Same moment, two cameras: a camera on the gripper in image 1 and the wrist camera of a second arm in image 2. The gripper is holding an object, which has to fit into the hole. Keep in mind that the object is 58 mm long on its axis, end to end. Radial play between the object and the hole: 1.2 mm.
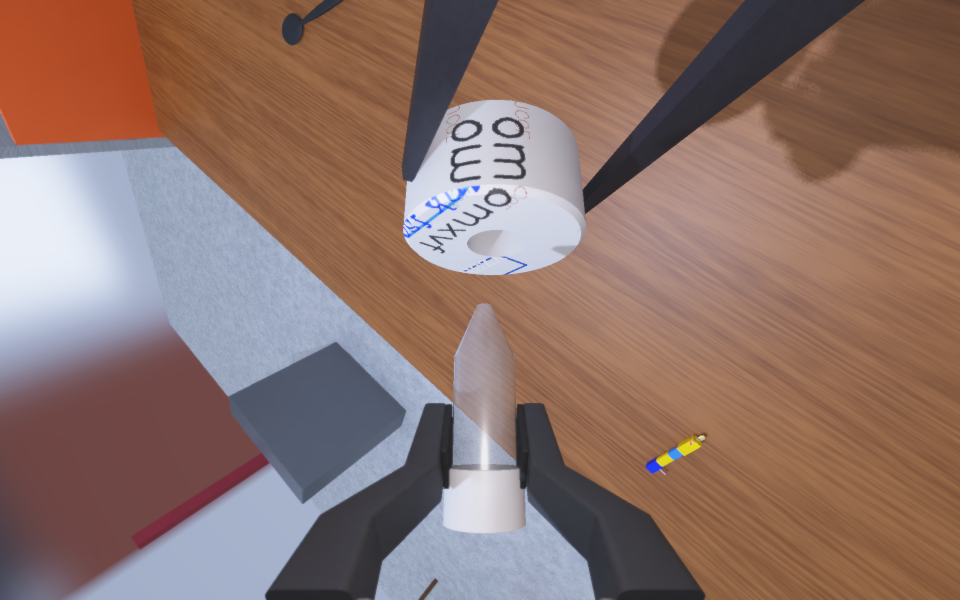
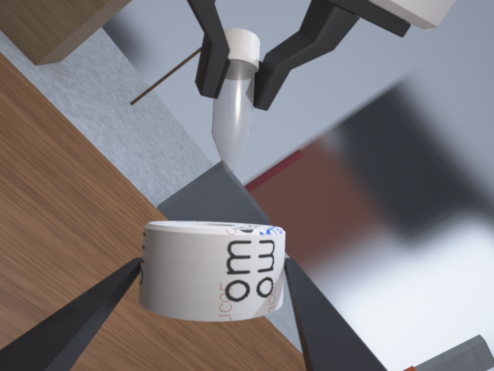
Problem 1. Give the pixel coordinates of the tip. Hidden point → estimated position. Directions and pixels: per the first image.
[484, 305]
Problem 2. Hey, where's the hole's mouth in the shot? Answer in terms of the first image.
[496, 244]
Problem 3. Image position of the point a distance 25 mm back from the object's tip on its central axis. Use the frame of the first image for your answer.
[484, 390]
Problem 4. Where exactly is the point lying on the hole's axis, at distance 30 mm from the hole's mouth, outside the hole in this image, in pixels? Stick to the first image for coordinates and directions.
[497, 331]
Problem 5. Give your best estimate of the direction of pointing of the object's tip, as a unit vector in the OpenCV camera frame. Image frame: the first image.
[0.00, -0.94, 0.33]
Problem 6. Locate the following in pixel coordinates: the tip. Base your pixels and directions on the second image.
[229, 171]
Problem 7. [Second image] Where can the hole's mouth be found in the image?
[213, 224]
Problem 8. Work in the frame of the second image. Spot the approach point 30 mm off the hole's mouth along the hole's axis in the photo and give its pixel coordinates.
[217, 156]
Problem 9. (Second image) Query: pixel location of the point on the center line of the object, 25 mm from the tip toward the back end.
[232, 114]
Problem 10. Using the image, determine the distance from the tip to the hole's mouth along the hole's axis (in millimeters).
23.3
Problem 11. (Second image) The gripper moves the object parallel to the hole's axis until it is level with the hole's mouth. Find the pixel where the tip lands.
[227, 225]
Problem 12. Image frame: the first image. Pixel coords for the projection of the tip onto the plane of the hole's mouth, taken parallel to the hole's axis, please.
[484, 236]
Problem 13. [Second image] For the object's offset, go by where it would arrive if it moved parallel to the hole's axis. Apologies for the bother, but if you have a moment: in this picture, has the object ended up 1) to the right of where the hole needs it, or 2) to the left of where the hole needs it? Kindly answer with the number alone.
1
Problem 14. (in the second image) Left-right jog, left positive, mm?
5.9 mm
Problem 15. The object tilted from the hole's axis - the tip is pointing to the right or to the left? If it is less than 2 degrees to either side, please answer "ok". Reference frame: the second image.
ok
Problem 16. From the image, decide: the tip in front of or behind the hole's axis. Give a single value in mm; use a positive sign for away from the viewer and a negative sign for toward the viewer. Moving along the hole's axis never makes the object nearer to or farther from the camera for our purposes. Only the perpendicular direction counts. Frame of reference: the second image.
-3.2
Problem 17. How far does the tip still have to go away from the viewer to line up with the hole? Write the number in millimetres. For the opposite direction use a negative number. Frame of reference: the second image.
3.2
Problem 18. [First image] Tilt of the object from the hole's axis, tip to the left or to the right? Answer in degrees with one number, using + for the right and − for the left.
0
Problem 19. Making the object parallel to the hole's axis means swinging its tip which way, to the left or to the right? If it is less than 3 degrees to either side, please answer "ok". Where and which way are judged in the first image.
ok
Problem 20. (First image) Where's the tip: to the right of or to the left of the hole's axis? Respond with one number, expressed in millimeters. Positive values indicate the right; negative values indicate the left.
-4.0
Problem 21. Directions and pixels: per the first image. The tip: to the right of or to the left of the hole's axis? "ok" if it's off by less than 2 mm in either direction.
Left
